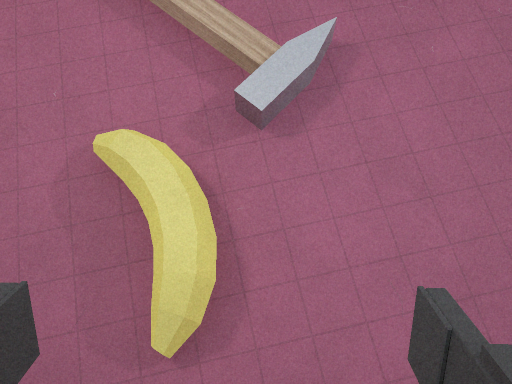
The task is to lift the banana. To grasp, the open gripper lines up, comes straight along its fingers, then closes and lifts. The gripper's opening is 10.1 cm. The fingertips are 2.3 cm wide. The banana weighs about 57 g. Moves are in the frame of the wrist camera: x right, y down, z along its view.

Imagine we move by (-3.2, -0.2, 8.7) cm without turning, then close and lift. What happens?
It's held firmly, and lifts cleanly.

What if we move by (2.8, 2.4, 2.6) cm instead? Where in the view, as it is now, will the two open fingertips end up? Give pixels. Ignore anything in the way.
(159, 367) and (468, 372)

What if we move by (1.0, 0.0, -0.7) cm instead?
(60, 326) and (462, 331)

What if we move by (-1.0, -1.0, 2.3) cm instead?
(41, 264) and (354, 268)

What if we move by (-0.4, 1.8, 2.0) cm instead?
(56, 354) and (375, 359)

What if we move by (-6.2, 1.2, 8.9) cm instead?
(2, 288) and (213, 291)

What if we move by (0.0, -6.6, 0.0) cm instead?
(34, 74) and (411, 76)
